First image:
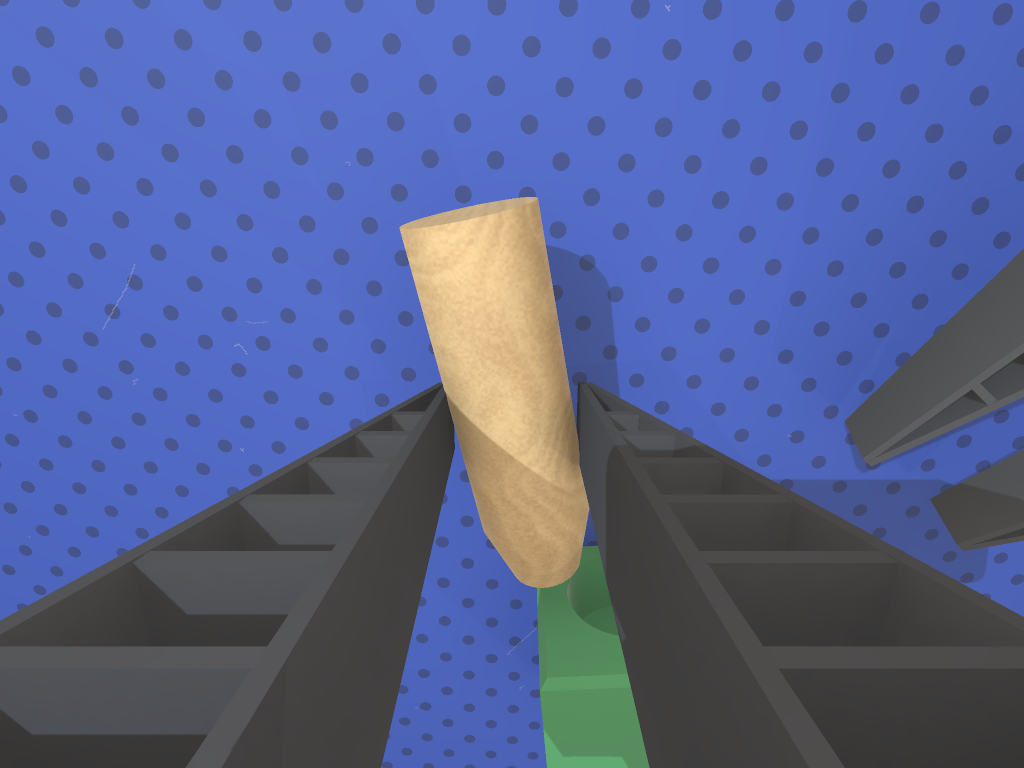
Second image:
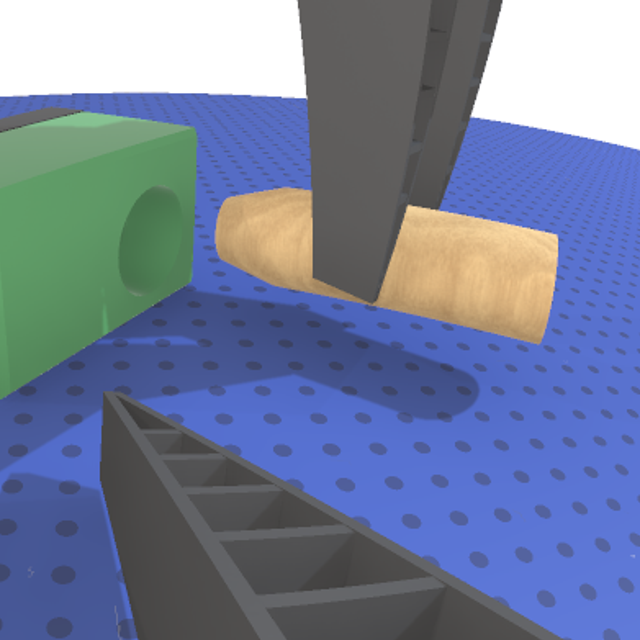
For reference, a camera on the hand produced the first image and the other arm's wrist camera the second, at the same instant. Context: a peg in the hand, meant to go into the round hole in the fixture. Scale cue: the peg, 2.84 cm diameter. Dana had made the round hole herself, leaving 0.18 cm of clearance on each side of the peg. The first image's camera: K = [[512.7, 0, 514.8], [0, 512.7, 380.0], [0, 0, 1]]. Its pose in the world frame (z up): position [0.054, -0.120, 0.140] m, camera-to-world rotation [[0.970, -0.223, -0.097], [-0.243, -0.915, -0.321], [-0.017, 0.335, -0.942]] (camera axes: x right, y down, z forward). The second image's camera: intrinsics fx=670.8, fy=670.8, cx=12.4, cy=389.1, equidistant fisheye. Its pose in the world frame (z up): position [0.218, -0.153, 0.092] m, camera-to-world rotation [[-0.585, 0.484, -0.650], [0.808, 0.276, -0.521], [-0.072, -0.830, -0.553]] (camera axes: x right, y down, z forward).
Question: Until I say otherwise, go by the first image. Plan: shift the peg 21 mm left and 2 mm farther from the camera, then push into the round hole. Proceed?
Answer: Not yet. That move goes the wrong way. Swing the peg's tail end 5.7° right and 5.0° farther from the camera, pivoting on its tip. Move the peg 21 mm right and 2 mm farther from the camera. Then slide it straight in.
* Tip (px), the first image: [545, 560]
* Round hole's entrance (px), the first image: [624, 590]
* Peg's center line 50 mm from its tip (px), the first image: [510, 400]
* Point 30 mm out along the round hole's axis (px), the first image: [622, 499]
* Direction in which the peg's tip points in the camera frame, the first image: [0.19, 0.90, 0.40]
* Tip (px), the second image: [227, 228]
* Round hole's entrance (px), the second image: [152, 241]
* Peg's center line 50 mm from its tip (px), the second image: [394, 256]
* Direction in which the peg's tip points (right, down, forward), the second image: [-0.77, -0.23, 0.60]
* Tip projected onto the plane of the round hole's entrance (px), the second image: [192, 219]
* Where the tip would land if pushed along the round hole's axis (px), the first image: [548, 596]
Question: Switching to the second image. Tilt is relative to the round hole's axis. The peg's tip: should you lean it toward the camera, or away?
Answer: away
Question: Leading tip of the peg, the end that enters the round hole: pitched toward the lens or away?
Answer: Toward the lens
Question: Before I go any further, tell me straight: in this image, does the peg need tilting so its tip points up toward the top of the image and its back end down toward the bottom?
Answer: Yes
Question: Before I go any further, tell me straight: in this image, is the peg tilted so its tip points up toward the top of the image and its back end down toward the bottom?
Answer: No
